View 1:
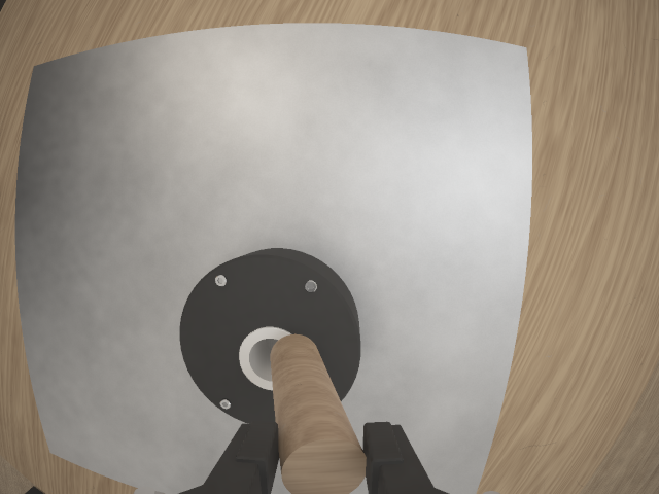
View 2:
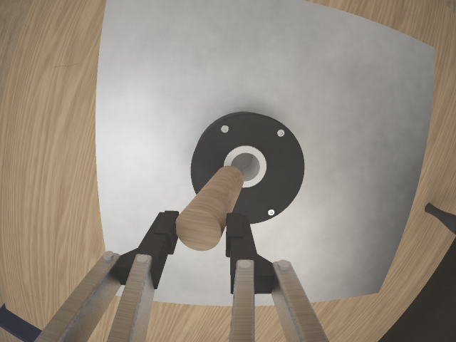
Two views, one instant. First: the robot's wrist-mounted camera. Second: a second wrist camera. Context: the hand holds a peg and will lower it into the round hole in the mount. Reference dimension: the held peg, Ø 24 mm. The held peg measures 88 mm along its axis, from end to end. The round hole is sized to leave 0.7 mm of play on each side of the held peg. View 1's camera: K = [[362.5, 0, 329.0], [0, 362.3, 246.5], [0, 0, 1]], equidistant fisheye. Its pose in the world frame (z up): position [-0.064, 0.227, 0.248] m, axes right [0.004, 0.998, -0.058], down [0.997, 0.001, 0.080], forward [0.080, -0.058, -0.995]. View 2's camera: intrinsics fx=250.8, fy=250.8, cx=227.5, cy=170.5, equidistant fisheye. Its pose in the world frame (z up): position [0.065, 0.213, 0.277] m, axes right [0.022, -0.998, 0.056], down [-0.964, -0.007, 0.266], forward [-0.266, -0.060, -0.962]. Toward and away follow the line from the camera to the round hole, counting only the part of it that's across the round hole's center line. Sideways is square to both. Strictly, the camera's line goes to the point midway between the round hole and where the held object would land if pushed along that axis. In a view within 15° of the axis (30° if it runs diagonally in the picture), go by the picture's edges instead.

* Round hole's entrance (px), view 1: (271, 360)
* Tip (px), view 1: (294, 356)
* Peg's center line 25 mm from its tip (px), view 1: (299, 378)
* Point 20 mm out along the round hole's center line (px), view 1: (263, 375)
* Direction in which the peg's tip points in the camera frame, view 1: [-0.18, -0.08, 0.98]
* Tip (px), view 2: (229, 179)
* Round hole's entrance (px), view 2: (245, 167)
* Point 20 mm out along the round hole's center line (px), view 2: (248, 173)
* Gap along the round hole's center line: 12 mm
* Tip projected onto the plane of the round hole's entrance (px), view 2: (228, 175)
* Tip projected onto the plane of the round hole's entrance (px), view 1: (298, 348)
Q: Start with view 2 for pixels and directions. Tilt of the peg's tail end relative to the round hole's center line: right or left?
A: Left
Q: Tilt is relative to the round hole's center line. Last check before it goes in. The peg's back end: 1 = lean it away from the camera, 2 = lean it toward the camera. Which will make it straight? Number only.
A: 1
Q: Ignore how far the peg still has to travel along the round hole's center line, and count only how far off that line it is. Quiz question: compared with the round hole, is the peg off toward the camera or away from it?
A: Away from it
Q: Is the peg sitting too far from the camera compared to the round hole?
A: Yes
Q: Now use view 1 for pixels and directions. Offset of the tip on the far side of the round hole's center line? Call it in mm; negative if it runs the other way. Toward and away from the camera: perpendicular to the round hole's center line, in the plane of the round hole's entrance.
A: -13
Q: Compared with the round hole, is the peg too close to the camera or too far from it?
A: Too close
